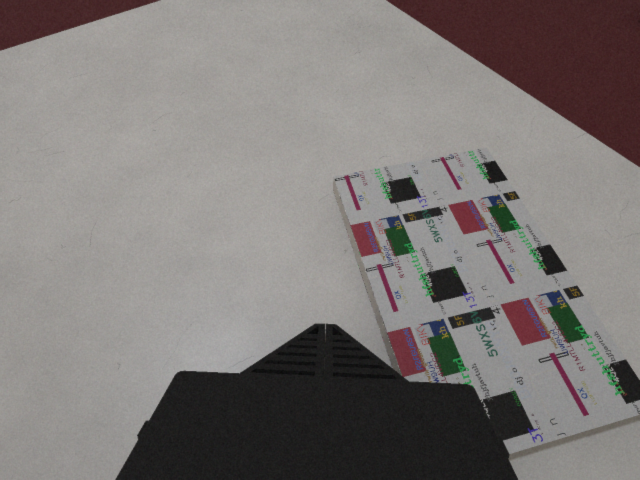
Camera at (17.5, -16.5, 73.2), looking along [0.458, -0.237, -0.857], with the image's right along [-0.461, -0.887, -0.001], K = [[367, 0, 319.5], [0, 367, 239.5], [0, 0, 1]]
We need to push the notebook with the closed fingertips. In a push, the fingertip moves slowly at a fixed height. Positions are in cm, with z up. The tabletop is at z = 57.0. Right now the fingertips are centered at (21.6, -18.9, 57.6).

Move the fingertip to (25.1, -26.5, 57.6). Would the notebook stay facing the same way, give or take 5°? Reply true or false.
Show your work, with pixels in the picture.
The push goes from (325, 331) to (422, 207).
In the picture, it goes mostly up.
The center of mass is at (463, 277).
The push's line passes left of the center of mass.
Pushing up, left of the center of mass, turns it clockwise.
Answer: false

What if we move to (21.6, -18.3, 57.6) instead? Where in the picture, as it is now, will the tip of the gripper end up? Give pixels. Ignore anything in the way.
(314, 336)

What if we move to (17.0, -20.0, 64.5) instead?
(471, 395)
